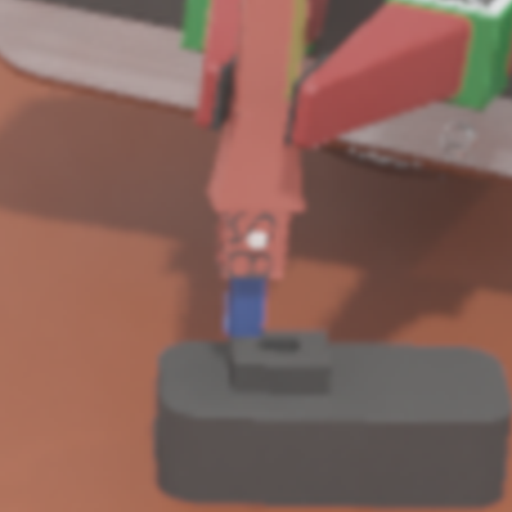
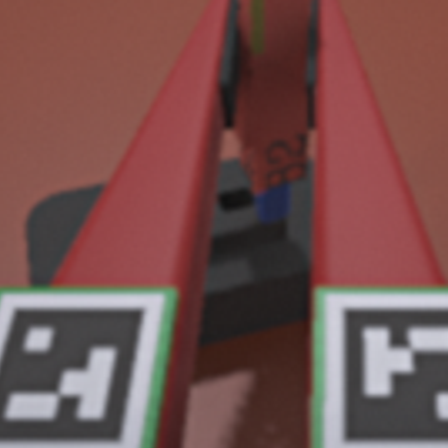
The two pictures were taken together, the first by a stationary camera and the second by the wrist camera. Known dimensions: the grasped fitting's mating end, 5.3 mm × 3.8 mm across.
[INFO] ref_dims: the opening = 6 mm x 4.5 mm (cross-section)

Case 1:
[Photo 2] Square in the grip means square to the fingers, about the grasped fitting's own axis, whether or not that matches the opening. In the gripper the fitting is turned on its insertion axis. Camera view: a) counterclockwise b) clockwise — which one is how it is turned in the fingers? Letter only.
a
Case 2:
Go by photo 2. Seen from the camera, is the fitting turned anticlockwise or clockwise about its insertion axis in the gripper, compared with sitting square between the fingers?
Anticlockwise
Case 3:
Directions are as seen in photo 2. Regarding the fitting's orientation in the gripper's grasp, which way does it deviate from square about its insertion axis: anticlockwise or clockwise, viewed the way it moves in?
Anticlockwise
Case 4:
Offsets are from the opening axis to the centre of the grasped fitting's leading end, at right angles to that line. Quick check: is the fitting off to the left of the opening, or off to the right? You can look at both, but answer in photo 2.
It's off to the right.
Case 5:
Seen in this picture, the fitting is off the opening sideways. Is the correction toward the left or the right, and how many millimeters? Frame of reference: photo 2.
Toward the left, 5.9 mm
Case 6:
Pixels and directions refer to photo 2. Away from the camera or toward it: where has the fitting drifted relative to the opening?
Toward it
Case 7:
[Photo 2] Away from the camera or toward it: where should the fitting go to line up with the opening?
Away from it
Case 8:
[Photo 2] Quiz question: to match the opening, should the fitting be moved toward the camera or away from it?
Away from it
